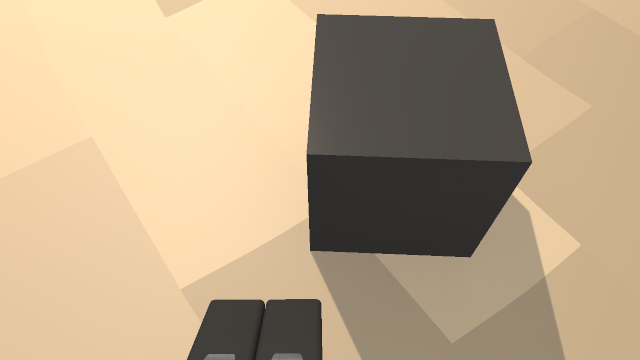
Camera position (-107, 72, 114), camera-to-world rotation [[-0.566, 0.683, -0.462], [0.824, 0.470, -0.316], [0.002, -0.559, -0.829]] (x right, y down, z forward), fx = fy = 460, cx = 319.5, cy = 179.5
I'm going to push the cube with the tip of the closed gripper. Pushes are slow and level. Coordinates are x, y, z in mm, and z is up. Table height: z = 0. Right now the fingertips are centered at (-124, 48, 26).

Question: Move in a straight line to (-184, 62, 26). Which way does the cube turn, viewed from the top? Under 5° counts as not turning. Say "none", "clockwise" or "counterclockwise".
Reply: counterclockwise
